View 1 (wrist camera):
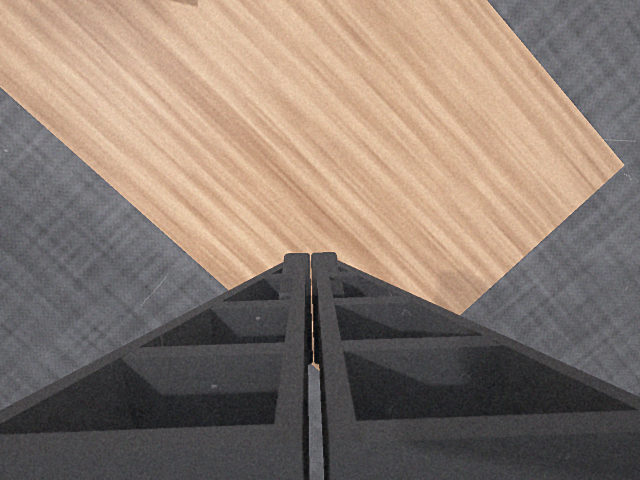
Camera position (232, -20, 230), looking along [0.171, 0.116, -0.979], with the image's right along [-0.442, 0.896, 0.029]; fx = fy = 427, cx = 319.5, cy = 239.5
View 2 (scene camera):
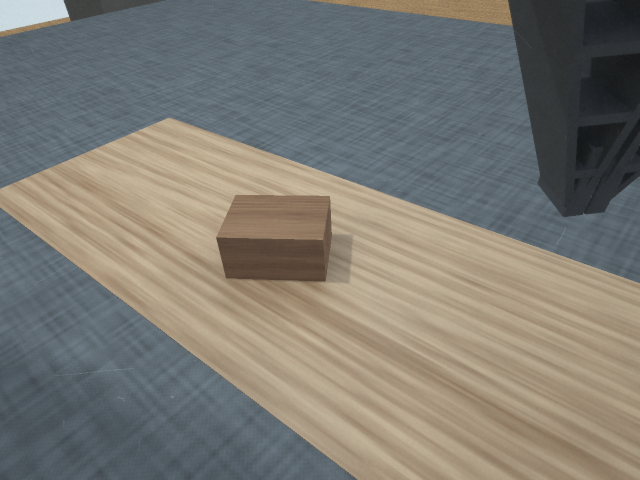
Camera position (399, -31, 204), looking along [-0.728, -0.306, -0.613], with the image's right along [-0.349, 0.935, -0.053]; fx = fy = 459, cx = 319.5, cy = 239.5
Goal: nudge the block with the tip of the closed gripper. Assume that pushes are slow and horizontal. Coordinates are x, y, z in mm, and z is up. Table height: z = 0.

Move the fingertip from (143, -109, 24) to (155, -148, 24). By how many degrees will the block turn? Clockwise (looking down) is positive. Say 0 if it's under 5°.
-24
